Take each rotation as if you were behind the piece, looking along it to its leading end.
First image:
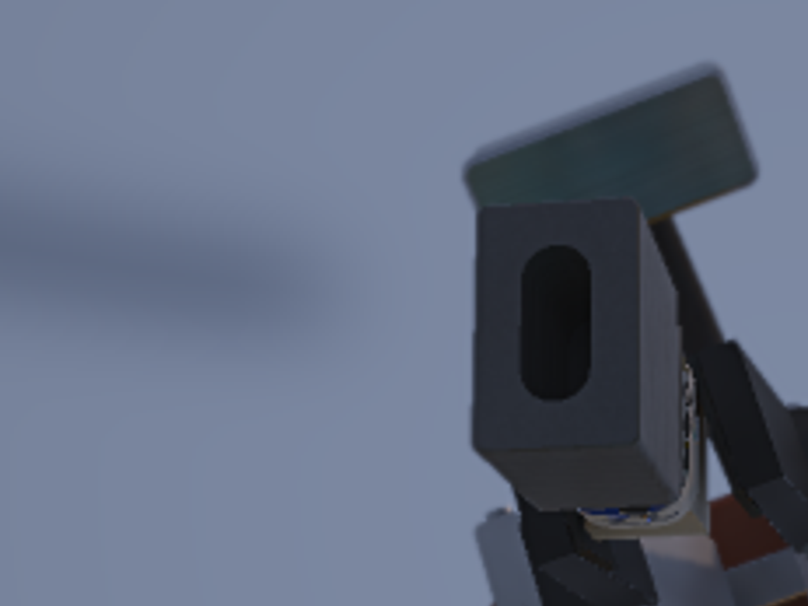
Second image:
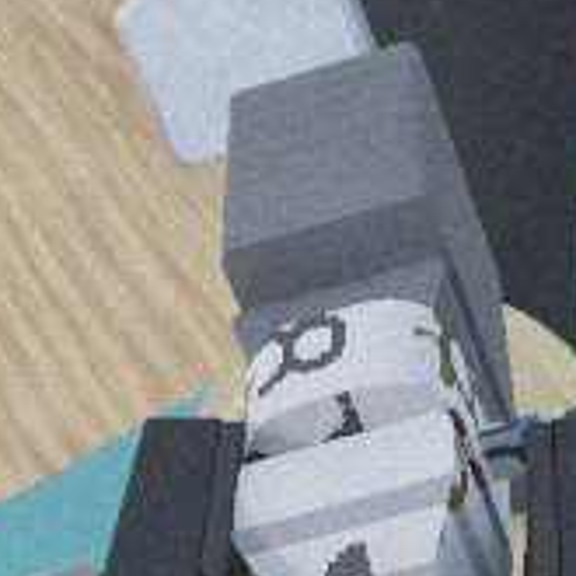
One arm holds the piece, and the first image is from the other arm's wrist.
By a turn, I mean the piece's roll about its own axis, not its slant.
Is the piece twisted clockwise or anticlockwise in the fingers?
anticlockwise
